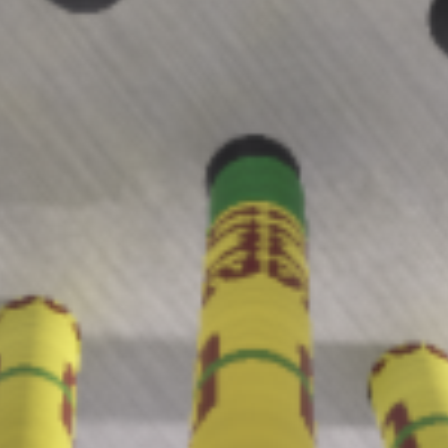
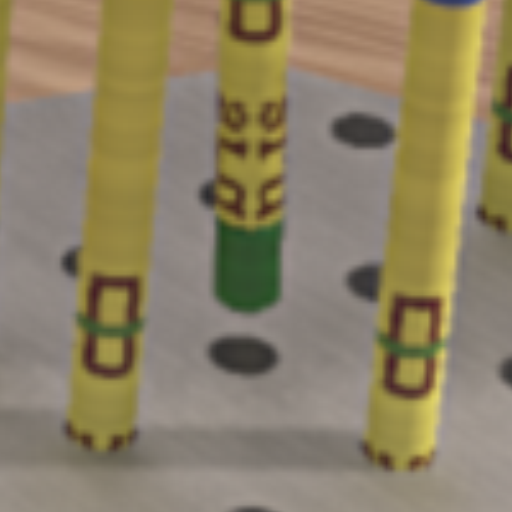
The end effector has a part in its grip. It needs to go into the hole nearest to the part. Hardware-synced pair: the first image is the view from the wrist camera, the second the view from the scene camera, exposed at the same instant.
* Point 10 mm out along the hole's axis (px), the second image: (250, 283)

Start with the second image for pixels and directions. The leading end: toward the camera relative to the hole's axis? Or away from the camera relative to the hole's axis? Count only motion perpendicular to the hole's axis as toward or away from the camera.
Away

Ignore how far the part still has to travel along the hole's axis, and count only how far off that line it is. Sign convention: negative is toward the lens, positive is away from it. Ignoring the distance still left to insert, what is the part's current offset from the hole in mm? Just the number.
0.8
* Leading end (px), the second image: (246, 299)
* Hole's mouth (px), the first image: (252, 181)
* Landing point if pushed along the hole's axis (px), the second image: (241, 350)
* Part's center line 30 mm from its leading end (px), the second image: (252, 81)
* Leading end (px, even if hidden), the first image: (257, 197)
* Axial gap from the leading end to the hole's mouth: 7.1 mm

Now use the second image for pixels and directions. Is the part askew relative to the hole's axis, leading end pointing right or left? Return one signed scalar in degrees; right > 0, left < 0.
3

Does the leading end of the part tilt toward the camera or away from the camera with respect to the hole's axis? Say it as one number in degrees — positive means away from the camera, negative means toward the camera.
1

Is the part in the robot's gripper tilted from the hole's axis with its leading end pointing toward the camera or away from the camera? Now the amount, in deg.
Away, 1°
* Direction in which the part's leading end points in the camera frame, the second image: [0.04, 0.91, 0.42]
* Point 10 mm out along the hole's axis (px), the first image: (259, 218)
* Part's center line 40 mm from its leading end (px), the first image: (253, 388)
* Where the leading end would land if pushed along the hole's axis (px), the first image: (252, 171)
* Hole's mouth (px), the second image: (243, 355)
